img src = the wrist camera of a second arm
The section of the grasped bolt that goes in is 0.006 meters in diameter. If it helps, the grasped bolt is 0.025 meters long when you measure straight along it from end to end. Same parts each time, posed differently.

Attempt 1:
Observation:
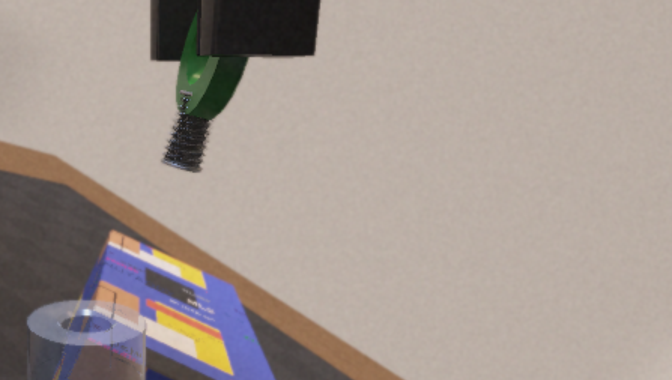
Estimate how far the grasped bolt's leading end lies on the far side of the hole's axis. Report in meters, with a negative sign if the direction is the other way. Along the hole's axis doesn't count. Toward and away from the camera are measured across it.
0.0024
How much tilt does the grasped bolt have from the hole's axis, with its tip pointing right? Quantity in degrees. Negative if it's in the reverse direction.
-14

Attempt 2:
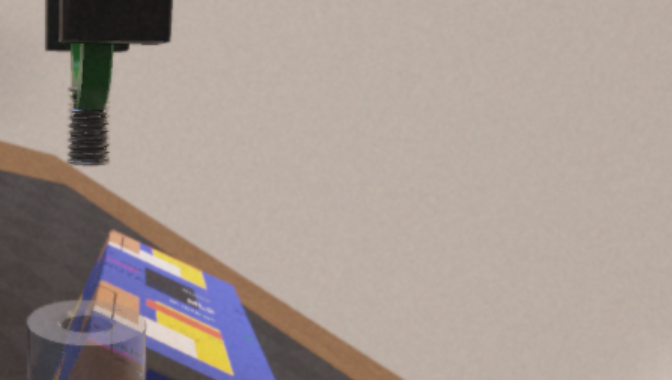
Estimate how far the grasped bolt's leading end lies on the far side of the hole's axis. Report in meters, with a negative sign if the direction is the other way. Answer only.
0.0000
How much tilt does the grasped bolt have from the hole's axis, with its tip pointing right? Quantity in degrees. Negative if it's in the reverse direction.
0
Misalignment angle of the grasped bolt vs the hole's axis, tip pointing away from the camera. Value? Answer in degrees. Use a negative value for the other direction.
0

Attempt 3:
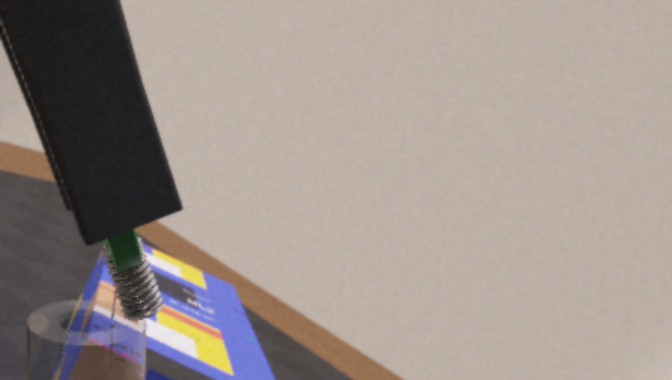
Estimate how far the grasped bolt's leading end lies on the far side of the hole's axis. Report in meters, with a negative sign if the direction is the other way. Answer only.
0.0015
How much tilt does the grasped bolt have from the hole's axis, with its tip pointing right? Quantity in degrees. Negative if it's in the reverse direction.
20

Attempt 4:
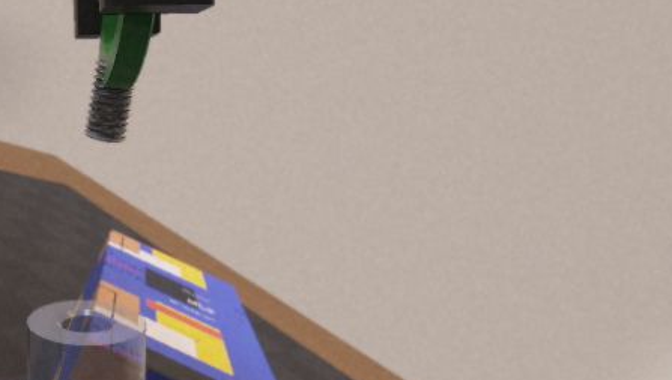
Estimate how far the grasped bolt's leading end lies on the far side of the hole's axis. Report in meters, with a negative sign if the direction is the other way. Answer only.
0.0019
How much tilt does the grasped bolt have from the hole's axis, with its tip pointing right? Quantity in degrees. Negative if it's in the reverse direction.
-9
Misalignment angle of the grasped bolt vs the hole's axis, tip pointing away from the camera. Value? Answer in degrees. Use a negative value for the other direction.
10

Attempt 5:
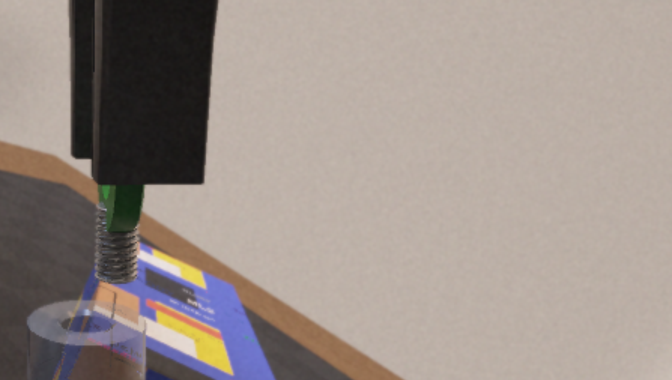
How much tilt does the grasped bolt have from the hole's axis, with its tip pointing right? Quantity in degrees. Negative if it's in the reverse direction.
0
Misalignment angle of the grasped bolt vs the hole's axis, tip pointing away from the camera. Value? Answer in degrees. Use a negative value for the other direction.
3

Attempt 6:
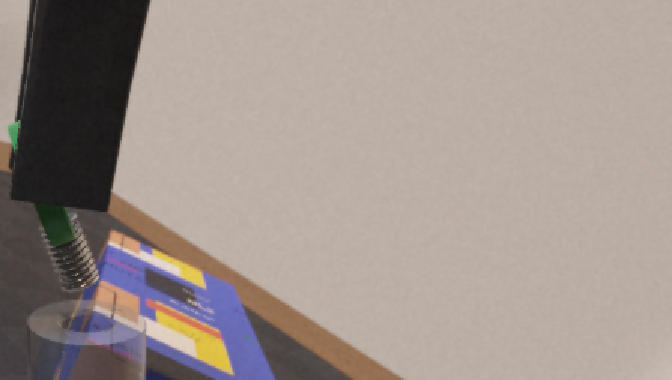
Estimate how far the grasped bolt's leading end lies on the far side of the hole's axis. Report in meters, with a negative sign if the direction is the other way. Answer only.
0.0055
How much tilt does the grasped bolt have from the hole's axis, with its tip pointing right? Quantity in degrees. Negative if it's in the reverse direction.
21
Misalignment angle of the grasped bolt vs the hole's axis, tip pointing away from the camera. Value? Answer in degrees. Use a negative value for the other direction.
3

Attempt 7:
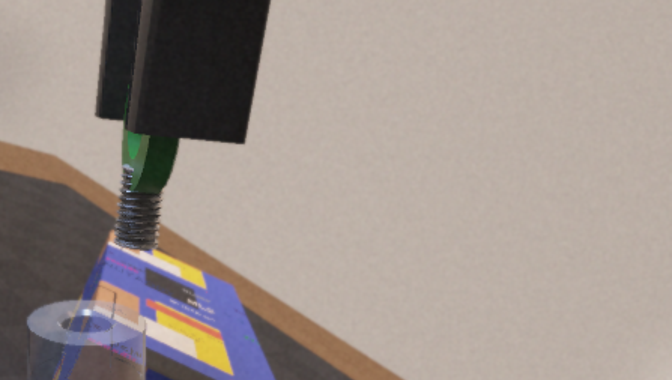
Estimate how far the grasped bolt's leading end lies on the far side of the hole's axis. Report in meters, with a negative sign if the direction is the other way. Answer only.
-0.0038
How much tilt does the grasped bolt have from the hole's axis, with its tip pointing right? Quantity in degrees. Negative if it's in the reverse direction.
-5
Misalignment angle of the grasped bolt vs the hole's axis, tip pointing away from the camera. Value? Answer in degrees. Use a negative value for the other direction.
-1

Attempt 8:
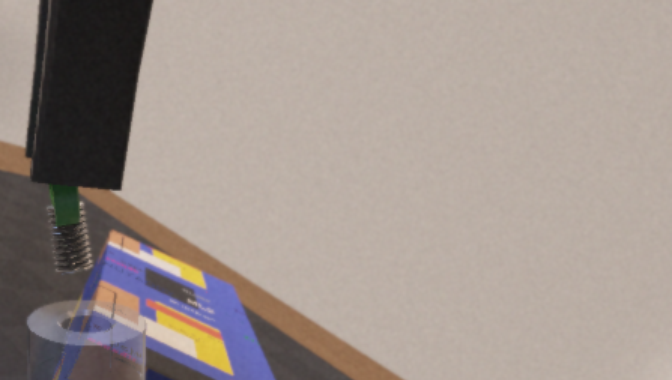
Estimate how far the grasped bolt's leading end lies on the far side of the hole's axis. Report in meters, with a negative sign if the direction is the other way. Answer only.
0.0107
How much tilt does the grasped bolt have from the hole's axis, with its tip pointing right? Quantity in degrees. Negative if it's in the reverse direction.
9
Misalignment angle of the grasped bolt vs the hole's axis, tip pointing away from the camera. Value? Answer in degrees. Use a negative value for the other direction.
-5
